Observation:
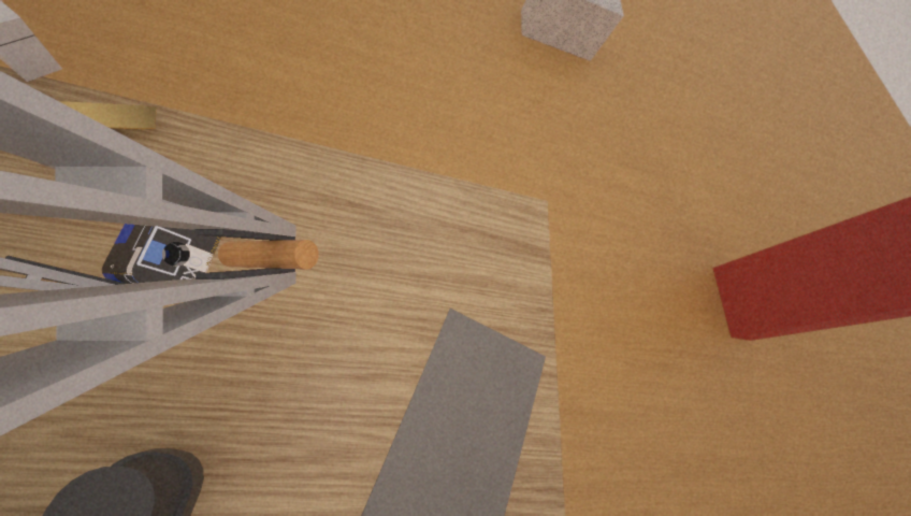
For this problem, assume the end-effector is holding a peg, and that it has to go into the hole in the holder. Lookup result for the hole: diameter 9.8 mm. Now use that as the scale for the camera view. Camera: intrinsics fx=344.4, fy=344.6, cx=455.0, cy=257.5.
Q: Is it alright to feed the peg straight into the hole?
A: Yes. It's lined up and straight, so slide it straight in.

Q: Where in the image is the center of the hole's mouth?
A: (176, 254)

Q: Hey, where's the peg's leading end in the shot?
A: (231, 254)

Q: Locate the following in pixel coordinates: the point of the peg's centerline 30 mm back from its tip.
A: (290, 254)

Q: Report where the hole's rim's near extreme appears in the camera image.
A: (162, 254)

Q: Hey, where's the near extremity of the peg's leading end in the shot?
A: (217, 254)

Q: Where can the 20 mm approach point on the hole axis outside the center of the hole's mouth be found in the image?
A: (206, 254)

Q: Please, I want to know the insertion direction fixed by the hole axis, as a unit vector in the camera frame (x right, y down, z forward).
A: [-0.91, -0.01, 0.42]

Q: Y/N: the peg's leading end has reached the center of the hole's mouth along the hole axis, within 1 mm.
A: No

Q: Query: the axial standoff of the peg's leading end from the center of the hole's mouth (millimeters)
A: 34.7 mm

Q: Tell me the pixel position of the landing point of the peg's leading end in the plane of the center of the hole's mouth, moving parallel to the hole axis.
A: (176, 254)
